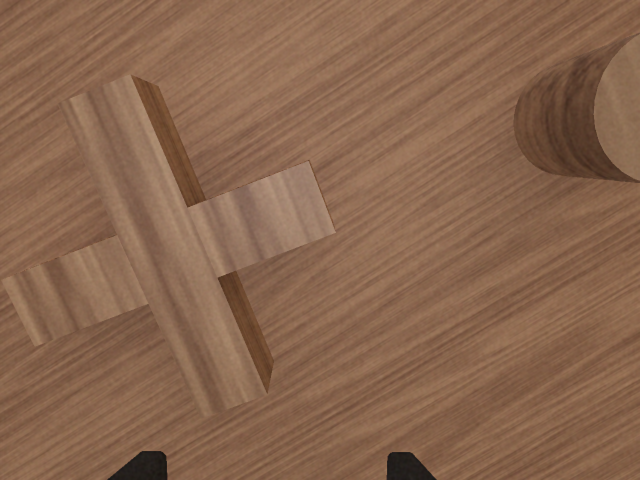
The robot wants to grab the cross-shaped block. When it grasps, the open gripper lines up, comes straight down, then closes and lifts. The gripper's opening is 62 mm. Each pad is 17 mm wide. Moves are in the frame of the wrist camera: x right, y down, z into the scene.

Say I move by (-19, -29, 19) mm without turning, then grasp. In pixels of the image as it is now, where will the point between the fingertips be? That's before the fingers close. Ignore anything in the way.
(222, 359)

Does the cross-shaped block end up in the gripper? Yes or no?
Yes
